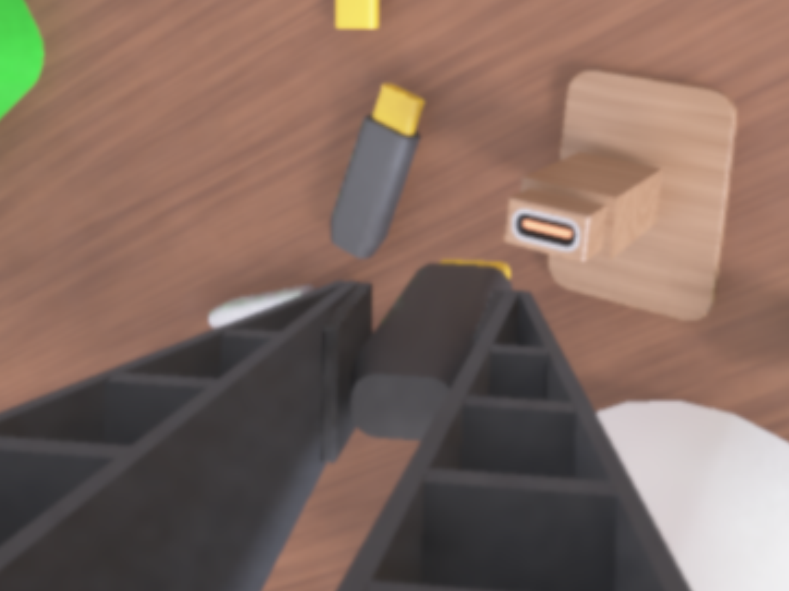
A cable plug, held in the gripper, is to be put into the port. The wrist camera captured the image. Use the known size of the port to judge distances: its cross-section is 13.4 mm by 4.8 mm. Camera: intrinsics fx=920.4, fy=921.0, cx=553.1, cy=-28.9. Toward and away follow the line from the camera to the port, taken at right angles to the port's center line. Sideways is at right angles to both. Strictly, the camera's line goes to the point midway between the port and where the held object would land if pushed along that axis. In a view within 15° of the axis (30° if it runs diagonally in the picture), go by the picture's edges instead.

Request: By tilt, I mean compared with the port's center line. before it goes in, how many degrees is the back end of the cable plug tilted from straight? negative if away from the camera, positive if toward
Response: +12.9°

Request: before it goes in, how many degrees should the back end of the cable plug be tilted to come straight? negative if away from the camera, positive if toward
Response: -12.9°

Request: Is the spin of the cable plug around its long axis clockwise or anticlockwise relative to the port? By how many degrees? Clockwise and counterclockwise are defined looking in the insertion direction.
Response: 5.4° anticlockwise

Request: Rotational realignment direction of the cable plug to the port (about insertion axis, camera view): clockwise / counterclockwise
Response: clockwise

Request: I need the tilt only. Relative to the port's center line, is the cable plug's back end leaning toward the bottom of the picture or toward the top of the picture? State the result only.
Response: down

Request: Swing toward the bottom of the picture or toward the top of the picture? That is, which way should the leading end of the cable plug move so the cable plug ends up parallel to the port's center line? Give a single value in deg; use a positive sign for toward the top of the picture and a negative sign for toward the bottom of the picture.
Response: -11.5

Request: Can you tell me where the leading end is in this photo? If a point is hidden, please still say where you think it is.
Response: (473, 272)

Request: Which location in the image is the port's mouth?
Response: (545, 229)

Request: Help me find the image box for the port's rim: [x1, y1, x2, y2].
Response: [515, 213, 576, 247]

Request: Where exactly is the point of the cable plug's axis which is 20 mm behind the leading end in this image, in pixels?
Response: (448, 319)

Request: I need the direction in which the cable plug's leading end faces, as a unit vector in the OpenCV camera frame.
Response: [0.10, -0.02, 1.00]

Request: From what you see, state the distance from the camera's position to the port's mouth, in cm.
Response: 19.4 cm

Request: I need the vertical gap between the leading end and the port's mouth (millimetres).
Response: 32

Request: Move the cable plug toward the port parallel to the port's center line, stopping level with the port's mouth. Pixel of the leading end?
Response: (545, 229)

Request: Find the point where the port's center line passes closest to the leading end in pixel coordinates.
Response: (473, 273)
